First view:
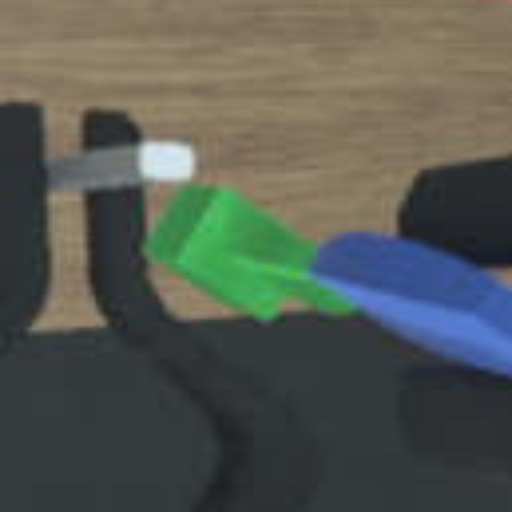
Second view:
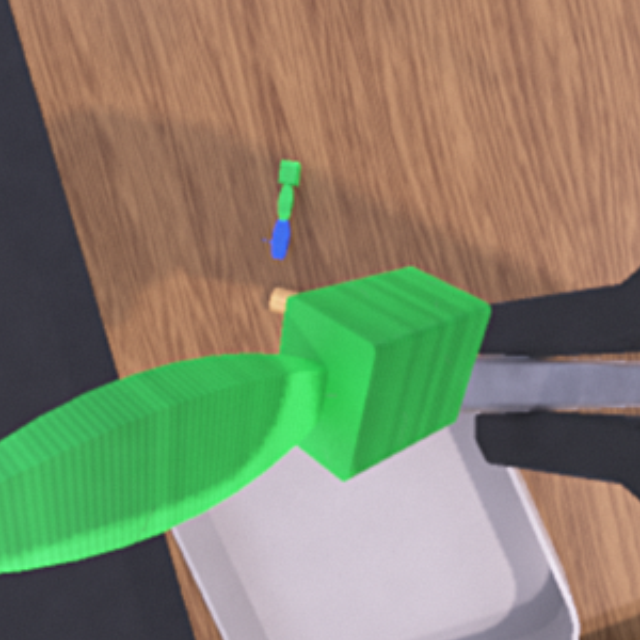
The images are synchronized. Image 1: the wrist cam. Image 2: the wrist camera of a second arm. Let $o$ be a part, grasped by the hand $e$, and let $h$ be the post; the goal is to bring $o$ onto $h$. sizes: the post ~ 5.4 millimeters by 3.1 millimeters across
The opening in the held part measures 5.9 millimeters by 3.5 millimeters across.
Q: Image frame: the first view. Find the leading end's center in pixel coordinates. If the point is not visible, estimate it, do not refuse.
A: [204, 244]
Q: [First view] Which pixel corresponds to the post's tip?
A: [166, 161]
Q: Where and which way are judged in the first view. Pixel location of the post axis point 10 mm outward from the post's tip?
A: [230, 153]
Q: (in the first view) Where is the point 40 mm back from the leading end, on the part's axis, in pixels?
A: [410, 297]
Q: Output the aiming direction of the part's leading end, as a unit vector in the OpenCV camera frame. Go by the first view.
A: [-0.23, -0.17, 0.96]
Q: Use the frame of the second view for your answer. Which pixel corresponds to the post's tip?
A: [386, 384]
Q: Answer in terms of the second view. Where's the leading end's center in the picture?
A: [434, 344]
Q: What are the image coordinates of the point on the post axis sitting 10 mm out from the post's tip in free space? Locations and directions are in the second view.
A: [283, 384]
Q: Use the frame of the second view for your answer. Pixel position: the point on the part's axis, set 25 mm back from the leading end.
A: [99, 474]
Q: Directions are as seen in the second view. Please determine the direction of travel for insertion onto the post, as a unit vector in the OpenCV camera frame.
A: [0.78, 0.00, 0.62]
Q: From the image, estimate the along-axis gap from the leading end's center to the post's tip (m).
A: 0.0021 m
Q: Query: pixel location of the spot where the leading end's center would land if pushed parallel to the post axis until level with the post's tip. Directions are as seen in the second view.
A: [454, 345]
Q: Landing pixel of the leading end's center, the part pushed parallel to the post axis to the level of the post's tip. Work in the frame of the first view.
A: [191, 244]
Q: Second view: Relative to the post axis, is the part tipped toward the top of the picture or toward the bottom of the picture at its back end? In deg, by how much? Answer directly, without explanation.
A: down, 15.7°
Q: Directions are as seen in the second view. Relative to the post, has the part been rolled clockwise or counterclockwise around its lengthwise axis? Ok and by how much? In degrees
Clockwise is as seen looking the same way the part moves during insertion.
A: clockwise, 29.8°
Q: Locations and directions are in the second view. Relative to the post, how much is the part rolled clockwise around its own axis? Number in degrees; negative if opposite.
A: 29.8
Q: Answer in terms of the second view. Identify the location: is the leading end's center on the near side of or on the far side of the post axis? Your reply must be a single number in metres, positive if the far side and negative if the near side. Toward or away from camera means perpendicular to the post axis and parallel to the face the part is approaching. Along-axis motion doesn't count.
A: -0.0072
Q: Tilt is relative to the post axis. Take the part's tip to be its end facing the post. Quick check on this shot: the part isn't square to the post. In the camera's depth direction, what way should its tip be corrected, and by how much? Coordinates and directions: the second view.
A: Toward the camera, 5.8°
